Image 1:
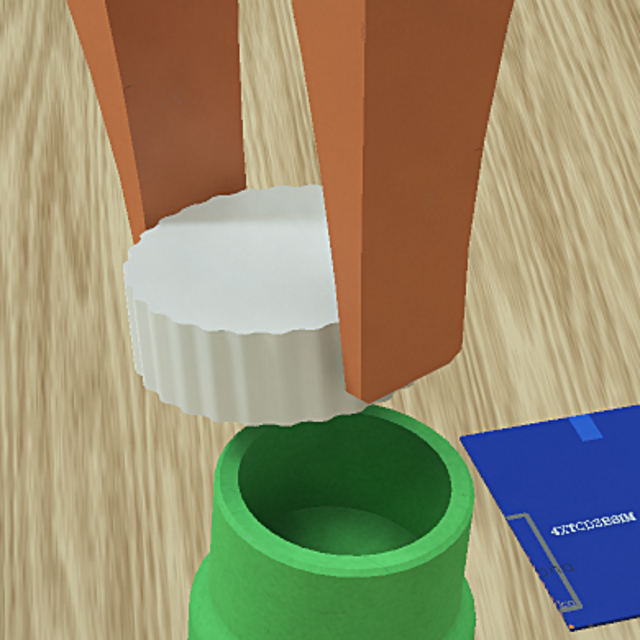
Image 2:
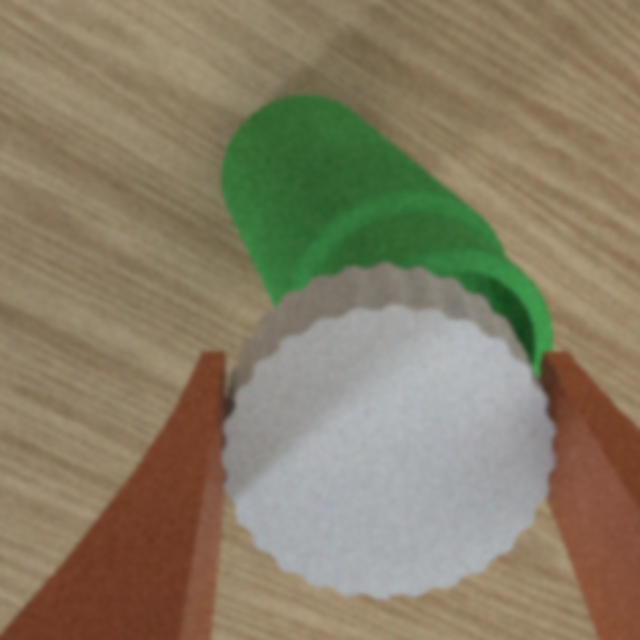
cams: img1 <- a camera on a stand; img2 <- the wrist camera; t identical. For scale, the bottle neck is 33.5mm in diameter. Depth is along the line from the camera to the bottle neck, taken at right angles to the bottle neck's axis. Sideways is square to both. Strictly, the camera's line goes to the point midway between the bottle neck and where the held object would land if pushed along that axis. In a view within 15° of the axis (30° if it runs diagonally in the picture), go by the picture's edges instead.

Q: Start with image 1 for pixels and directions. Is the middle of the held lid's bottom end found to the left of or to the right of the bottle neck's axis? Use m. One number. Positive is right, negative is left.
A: -0.0088

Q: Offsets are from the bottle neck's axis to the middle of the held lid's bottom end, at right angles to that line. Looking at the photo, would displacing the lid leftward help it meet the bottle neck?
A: No

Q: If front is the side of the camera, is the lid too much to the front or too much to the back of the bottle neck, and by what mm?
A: Too much to the back, 10.7 mm.

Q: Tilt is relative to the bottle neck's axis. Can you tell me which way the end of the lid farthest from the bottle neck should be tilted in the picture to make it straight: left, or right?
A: Right

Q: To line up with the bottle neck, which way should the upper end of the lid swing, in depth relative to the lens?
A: Toward the lens

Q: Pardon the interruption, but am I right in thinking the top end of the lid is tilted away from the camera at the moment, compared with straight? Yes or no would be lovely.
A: Yes

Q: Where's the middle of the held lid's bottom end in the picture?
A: [287, 343]

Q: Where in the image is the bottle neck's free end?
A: [344, 481]

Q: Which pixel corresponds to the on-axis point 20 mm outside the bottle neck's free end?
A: [356, 359]

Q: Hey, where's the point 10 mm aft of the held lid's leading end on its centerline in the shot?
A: [281, 275]

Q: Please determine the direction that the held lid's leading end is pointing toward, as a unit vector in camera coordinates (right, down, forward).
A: [0.07, 0.89, 0.45]

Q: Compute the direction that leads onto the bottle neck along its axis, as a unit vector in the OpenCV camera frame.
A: [-0.07, 0.82, 0.57]

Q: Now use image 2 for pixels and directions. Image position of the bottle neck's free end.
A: [446, 360]

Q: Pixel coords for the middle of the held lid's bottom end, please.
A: [379, 406]

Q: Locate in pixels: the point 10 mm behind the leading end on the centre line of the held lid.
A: [386, 447]

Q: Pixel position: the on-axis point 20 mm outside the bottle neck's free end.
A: [500, 427]

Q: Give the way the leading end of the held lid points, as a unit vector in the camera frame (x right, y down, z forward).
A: [0.00, -0.33, 0.94]

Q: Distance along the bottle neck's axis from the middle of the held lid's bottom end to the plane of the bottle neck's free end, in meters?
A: 0.0130 m

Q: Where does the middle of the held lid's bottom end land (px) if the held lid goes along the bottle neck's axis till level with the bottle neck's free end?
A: [353, 363]

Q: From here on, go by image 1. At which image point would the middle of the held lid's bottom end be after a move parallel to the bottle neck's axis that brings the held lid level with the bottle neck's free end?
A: [281, 421]

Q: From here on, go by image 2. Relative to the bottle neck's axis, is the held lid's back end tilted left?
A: Yes

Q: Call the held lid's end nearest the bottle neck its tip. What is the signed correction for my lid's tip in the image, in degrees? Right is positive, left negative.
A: -10°
